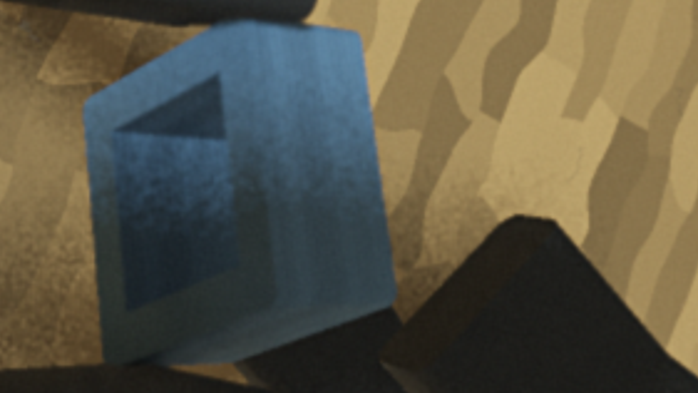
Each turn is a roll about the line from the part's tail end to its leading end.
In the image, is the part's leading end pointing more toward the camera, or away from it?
Away
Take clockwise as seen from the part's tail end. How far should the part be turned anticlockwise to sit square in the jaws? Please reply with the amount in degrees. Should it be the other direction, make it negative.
-19
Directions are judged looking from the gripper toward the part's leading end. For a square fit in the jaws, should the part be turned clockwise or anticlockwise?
Clockwise
